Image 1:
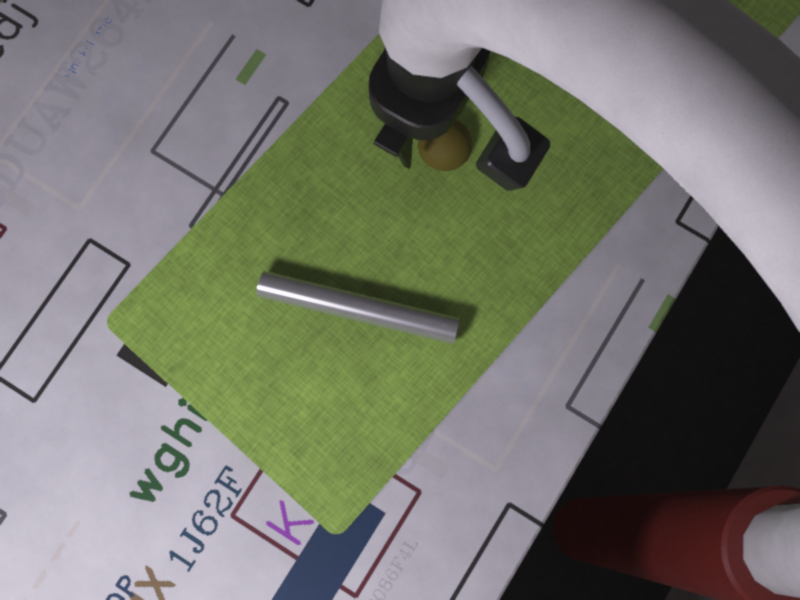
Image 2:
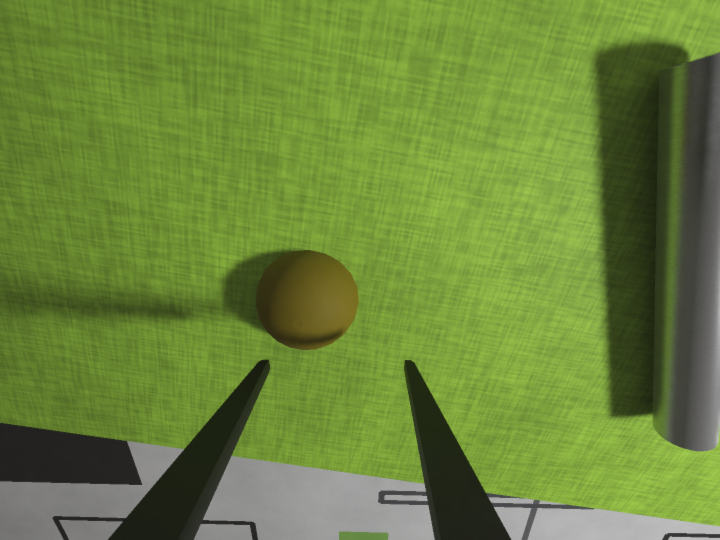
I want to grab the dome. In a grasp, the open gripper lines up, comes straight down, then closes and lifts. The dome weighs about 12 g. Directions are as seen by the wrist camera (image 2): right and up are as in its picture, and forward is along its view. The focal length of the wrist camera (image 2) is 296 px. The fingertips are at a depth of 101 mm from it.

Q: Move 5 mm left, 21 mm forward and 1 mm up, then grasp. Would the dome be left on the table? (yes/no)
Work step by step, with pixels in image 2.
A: Open fingertips: (272, 345) and (383, 345)
Their height above the table: 9 mm
Way in: clear.
The fingers overlap it by 6 mm from their tips.
They only catch its edge, so the first finger pushes it aside.
Answer: yes
